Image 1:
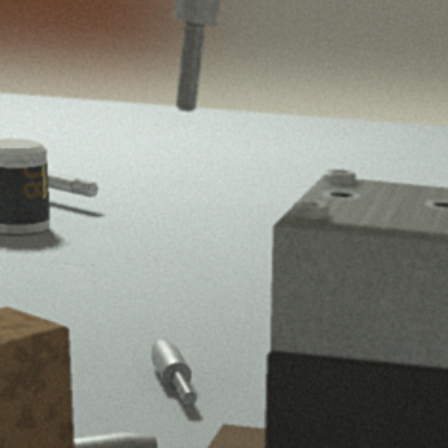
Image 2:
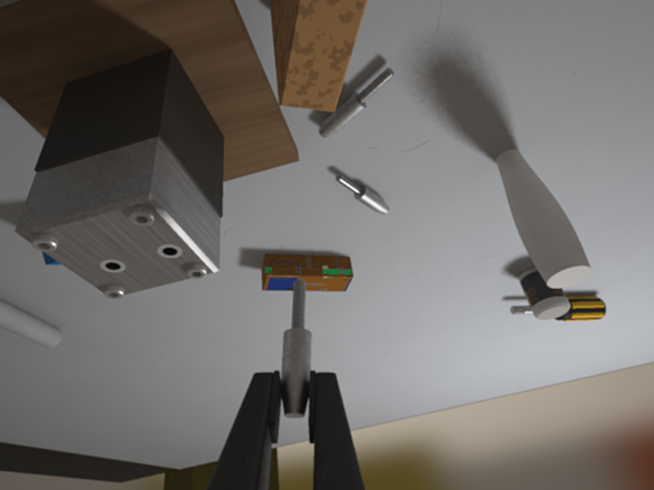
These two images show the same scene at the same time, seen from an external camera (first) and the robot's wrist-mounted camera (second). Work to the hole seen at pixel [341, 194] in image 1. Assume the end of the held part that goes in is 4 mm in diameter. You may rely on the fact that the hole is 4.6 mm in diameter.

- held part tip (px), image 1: (185, 110)
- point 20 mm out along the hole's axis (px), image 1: (346, 89)
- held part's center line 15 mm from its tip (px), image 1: (193, 36)
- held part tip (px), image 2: (299, 281)
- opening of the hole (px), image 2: (169, 251)
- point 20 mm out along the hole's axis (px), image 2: (164, 308)
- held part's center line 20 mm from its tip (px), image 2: (297, 340)
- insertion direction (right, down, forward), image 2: [-0.12, -0.81, 0.57]
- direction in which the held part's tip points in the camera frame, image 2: [0.00, -0.83, 0.56]
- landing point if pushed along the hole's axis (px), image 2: (297, 255)
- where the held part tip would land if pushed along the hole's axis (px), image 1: (185, 160)

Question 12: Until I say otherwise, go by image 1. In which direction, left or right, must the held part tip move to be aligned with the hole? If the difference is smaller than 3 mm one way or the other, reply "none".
right

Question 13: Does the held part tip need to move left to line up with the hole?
no

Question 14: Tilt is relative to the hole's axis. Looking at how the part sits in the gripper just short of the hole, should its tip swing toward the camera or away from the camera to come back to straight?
Its tip should swing 2° toward the camera.

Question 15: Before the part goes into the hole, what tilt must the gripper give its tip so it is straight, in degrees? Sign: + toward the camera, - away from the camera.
+2°

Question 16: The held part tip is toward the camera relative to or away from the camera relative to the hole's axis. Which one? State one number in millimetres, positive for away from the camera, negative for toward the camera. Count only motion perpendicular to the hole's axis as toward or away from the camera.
+26.4

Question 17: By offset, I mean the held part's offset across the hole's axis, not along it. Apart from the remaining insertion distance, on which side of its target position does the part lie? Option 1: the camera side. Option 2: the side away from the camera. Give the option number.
2
